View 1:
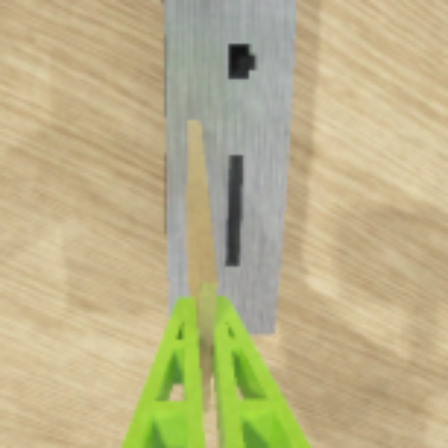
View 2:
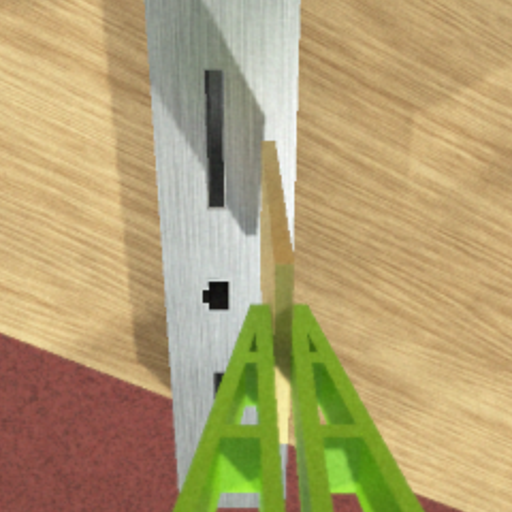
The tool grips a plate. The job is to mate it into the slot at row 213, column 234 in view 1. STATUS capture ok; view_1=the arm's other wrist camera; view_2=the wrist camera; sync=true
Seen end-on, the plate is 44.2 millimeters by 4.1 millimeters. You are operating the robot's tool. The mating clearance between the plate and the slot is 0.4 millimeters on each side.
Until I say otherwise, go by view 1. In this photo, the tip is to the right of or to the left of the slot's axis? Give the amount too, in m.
0.013 m left

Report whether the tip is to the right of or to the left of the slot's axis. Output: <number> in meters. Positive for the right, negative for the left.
-0.013

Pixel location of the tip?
(192, 179)

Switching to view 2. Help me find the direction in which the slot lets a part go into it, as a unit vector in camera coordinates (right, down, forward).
[0.00, -0.52, 0.85]

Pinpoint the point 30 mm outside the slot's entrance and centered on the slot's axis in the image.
(212, 187)

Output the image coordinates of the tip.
(267, 210)

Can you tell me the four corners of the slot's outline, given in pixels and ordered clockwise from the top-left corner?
(204, 71), (221, 70), (224, 208), (209, 208)

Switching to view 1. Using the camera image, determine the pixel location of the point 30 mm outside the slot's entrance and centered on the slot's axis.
(242, 253)

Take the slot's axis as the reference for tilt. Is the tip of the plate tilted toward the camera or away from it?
toward

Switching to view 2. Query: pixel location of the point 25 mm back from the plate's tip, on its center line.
(270, 244)

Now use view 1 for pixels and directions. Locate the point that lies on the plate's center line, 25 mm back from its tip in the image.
(195, 219)

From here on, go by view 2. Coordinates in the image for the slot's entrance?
(214, 142)

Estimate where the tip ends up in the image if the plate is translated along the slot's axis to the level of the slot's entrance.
(266, 195)

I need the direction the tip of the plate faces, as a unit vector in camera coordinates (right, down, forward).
[0.00, -0.42, 0.91]

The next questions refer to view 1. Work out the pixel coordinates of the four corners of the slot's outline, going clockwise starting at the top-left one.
(229, 156), (243, 156), (238, 266), (226, 266)

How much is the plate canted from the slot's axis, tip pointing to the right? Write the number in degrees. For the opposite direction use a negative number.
1.0

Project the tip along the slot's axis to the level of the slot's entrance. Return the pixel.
(191, 167)

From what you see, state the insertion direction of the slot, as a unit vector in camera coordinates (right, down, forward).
[0.00, -0.49, 0.87]

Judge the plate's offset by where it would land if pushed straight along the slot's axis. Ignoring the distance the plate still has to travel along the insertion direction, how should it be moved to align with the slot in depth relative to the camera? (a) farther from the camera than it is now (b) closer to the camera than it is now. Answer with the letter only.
a

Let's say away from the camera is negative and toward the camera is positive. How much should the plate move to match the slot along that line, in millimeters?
-20 mm

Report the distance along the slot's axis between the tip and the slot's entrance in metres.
0.010 m

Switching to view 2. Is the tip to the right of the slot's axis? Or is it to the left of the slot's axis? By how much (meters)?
0.016 m right
